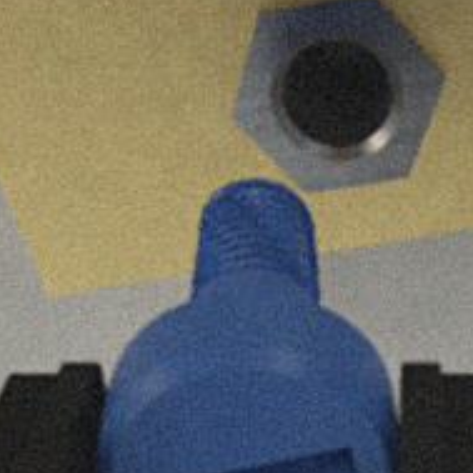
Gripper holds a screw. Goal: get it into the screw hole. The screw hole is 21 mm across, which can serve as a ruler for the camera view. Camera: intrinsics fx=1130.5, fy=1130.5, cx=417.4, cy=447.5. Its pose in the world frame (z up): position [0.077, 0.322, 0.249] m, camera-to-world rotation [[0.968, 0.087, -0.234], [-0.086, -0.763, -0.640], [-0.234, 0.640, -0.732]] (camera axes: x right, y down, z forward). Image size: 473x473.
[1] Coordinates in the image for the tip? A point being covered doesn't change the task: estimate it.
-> [257, 229]
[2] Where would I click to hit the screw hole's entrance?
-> [336, 99]
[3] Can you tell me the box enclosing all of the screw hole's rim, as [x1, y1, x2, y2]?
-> [281, 43, 392, 151]
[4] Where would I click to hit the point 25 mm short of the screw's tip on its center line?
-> [255, 307]
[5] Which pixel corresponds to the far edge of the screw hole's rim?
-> [326, 150]
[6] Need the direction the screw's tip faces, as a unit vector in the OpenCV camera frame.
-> [-0.10, -0.62, 0.77]
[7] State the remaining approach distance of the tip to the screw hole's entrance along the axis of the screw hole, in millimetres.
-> 34.7 mm
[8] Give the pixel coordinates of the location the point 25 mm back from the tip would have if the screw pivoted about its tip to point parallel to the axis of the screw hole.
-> [239, 307]
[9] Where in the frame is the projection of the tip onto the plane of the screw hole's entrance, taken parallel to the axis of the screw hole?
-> [277, 143]
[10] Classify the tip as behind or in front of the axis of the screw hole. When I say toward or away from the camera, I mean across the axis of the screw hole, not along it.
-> behind
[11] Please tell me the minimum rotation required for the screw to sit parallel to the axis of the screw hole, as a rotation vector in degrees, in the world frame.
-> [-1, -6, 0]
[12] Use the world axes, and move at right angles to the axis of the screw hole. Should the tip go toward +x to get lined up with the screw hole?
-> yes
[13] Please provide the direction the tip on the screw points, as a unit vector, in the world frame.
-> [-0.33, -0.01, -0.94]
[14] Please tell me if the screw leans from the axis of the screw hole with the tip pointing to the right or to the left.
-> left
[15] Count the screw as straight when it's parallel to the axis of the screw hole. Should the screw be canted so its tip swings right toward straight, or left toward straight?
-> Right
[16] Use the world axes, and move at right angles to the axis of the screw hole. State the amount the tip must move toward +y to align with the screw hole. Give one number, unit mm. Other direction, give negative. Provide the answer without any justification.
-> 7.8
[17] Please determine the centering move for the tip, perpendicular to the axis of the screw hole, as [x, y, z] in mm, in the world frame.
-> [12.2, 7.8, -3.1]
